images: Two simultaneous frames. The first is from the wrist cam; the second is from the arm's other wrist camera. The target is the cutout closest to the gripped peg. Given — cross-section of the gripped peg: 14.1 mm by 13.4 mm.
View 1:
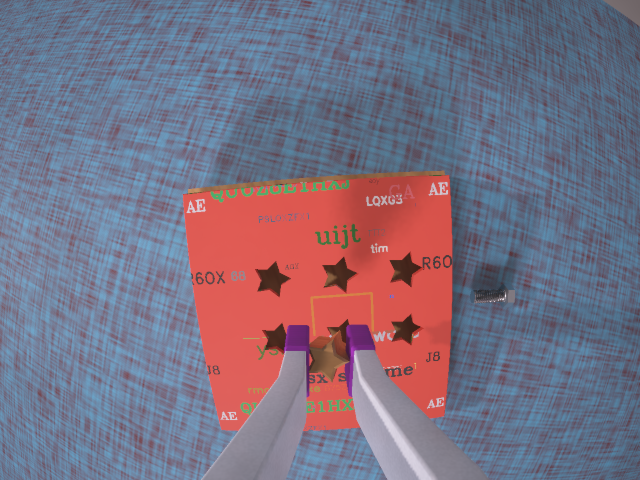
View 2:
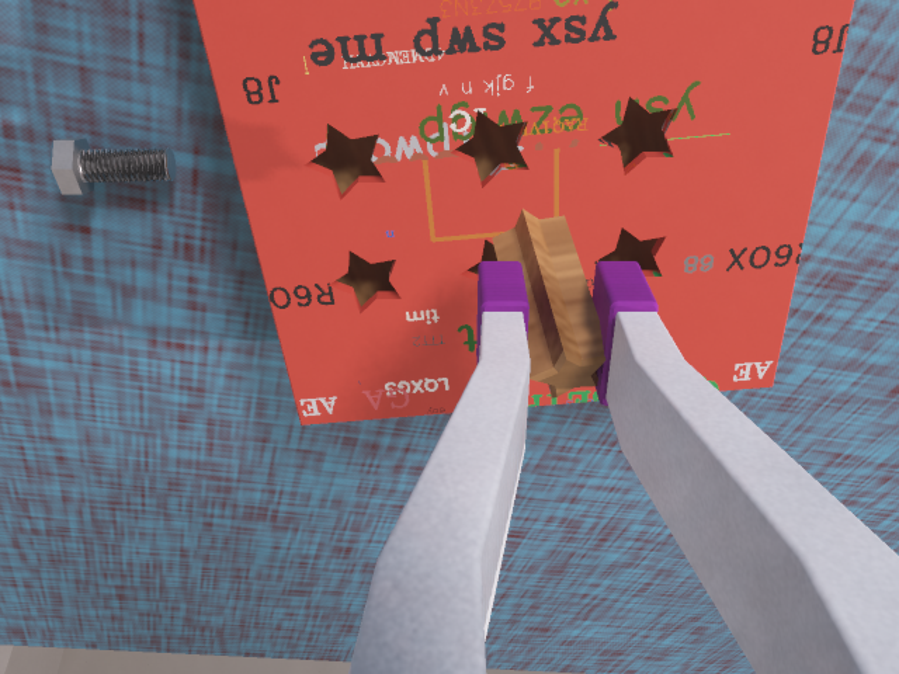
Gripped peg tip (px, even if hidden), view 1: (334, 346)
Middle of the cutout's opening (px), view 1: (342, 336)
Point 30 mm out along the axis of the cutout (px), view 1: (346, 364)
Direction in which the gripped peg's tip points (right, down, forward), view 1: [0.12, 0.17, 0.98]
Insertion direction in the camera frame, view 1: [0.01, -0.12, 0.99]
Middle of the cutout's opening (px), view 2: (493, 149)
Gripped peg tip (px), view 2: (529, 231)
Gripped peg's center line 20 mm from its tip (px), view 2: (553, 312)
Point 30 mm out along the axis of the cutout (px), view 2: (506, 214)
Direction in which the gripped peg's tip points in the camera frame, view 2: [-0.15, -0.79, 0.60]
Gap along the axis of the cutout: 25.5 mm
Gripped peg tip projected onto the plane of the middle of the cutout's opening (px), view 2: (515, 175)
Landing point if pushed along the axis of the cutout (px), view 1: (332, 324)
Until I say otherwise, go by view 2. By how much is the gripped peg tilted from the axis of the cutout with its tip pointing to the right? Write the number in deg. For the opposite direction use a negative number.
-2
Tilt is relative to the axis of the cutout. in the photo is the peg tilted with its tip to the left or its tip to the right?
left
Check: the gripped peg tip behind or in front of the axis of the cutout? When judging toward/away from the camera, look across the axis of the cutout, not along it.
Behind
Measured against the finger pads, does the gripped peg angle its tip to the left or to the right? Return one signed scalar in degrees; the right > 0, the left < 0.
-8
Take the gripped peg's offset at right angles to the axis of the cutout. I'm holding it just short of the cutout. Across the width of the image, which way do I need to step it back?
To the left.
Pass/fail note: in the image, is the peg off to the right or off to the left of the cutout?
Off to the right
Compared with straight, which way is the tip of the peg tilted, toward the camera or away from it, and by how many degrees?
Toward the camera, 18°
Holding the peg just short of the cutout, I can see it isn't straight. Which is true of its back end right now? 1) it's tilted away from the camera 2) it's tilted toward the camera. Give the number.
1
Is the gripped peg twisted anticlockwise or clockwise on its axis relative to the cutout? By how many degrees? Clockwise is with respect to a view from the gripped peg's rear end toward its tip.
5° clockwise
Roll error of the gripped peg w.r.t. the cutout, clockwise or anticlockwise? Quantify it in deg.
5° clockwise
